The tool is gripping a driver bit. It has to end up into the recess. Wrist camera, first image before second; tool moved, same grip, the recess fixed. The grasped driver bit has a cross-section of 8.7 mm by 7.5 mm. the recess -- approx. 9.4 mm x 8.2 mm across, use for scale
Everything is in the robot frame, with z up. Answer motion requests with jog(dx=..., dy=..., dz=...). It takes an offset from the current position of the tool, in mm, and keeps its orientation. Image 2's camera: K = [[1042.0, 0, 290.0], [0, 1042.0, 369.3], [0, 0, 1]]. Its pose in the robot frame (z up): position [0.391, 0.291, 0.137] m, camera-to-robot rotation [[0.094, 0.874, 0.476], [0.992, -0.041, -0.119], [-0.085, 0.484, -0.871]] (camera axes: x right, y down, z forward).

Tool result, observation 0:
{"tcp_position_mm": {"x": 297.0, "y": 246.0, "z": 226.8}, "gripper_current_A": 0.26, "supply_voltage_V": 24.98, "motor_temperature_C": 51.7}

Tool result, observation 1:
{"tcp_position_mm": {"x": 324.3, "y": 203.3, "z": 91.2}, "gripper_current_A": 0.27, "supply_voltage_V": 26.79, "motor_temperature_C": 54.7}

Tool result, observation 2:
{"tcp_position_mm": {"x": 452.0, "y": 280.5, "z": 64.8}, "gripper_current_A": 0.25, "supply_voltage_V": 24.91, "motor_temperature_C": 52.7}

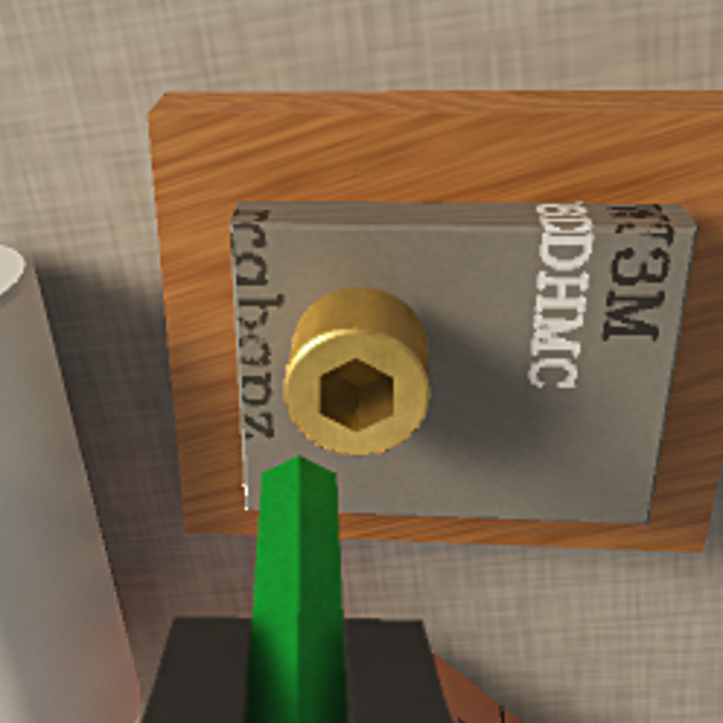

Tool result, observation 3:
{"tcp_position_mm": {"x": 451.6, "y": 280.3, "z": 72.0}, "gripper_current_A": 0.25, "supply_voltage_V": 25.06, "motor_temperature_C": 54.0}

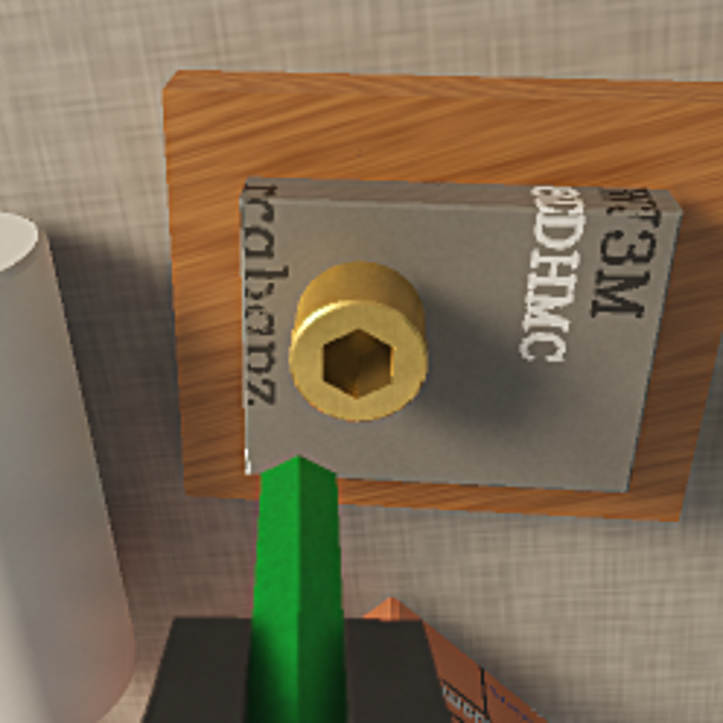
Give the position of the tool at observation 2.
{"x": 452.0, "y": 280.5, "z": 64.8}
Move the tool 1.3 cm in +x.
jog(dx=13.0, dy=0.0, dz=0.0)
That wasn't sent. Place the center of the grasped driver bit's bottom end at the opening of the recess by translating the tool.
jog(dx=-3.6, dy=5.7, dz=-19.1)
